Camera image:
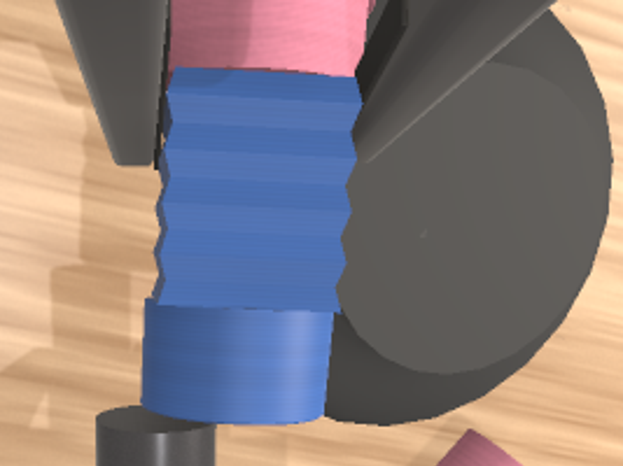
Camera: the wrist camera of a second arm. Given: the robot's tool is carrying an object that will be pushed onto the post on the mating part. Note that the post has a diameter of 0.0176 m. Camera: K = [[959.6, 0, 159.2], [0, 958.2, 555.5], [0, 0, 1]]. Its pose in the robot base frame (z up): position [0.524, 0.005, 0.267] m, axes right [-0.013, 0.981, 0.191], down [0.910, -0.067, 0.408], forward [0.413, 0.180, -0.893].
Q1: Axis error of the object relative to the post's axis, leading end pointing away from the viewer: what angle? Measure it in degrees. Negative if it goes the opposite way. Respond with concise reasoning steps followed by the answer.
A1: If it were straight, the object would be seen about 77° from end-on
It's seen about 81° from end-on
Its back end leans 81 - 77 = 4° away from the viewer, so its leading end points toward the viewer
Answer: -4
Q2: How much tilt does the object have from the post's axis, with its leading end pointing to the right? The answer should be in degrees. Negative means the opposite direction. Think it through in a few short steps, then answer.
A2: Leading end at [231, 408]
50 mm back along its center line: [258, 20]
If it were straight, that would be at [244, 15]
The difference has a component of 15.4 px to the right
At about 7.91 px/mm, that's 15.4 / 7.91 = 1.9 mm
Its back end leans asin(1.9 / 50) = 2° that way, so its leading end points to the left
Answer: -2
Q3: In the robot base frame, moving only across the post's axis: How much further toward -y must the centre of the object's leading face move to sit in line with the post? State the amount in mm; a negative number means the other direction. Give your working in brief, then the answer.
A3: Move to the right ≈ -10.9 mm, along [-0.01, 0.97, 0.23]
Move away from the viewer ≈ -0.2 mm, along [0.05, 0.23, -0.97]
y: -10.9 × 0.97 + -0.2 × 0.23 = -10.6 mm
Answer: 10.6
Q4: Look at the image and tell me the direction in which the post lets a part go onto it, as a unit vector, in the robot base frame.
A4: [1.00, 0.00, 0.05]
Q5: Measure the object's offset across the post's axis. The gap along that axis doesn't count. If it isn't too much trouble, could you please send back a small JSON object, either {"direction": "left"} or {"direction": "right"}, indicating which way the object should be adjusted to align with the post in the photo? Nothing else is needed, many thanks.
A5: {"direction": "left"}
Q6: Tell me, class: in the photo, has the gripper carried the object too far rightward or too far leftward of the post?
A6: It has carried it too far rightward.
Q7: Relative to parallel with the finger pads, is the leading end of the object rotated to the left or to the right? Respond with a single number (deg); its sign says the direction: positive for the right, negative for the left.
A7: -3
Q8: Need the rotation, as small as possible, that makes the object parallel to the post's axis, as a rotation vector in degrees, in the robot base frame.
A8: [0, 3, 3]
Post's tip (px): [156, 417]
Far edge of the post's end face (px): [158, 404]
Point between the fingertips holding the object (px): [242, 150]
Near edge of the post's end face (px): [153, 432]
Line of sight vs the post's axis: 77°
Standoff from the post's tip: 1.5 mm
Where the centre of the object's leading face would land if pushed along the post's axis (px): [231, 418]
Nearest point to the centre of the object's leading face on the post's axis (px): [156, 408]
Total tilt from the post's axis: 4°
